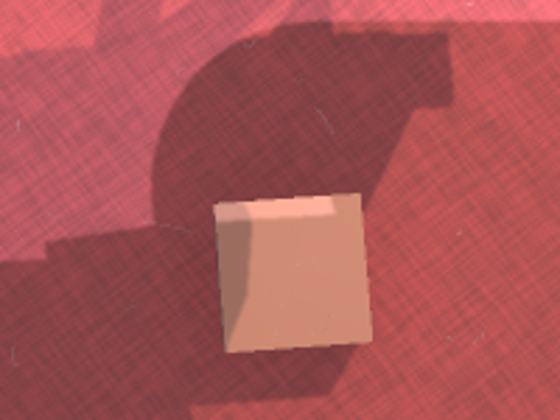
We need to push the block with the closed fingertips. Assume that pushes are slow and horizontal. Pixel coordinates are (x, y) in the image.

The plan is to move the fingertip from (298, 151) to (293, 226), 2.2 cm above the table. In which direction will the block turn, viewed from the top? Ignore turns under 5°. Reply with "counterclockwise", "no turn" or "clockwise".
no turn
